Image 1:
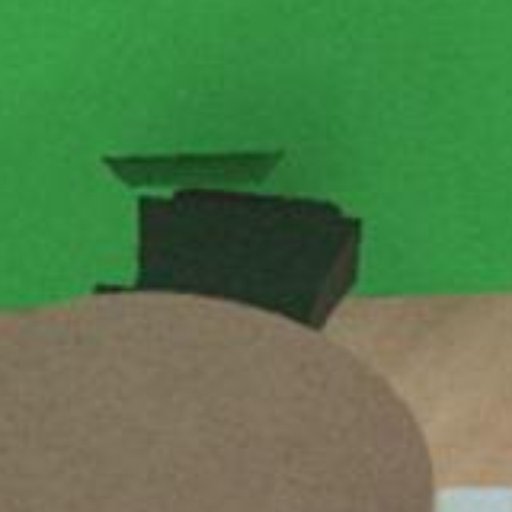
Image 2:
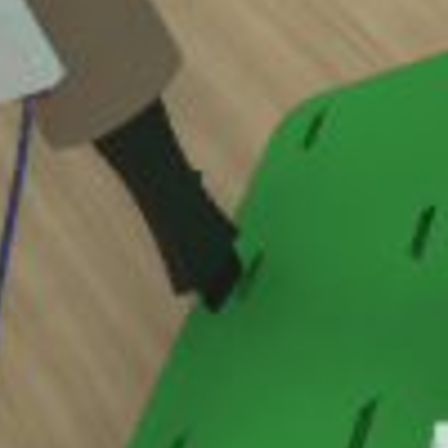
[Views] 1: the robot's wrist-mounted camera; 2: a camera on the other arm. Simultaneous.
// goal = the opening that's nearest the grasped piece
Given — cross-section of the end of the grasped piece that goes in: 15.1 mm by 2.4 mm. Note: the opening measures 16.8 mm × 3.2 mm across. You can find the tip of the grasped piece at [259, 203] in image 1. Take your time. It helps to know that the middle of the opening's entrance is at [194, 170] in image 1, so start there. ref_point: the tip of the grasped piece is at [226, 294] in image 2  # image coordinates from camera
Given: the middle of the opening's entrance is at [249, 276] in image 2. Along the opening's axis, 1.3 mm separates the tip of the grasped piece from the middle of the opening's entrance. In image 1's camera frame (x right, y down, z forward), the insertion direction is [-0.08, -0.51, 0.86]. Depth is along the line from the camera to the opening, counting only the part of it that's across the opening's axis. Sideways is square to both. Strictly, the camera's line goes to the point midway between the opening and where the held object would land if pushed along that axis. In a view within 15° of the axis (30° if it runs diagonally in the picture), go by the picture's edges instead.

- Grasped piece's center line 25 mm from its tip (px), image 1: [223, 321]
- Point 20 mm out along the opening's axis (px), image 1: [179, 277]
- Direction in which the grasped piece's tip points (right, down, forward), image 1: [0.00, -0.43, 0.90]
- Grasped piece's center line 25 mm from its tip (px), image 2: [170, 195]
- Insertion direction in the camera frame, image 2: [0.51, 0.69, 0.52]
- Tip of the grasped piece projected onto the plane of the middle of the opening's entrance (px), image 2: [229, 299]
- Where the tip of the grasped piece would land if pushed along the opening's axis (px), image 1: [260, 197]
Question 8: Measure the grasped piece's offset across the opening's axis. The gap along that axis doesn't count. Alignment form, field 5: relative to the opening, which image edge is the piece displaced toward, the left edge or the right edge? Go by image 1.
Right edge
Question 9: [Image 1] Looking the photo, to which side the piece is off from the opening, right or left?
Right
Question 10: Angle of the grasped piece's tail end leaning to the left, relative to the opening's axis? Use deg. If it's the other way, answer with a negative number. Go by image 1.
5
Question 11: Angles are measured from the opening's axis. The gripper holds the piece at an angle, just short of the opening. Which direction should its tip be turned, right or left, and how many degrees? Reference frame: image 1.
Left, 5 degrees
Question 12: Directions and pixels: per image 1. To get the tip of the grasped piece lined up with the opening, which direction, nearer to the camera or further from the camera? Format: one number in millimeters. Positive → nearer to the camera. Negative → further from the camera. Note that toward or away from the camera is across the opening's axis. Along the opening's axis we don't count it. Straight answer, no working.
2
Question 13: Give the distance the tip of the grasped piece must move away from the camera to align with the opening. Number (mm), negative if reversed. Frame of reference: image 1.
-2
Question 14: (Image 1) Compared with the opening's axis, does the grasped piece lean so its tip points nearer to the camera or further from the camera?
Further
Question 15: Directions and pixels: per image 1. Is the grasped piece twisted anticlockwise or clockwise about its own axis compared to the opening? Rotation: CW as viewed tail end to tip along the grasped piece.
Clockwise
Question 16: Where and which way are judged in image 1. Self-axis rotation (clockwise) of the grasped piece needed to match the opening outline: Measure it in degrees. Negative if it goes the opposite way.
-6
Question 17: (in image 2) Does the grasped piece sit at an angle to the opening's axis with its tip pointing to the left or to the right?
Left
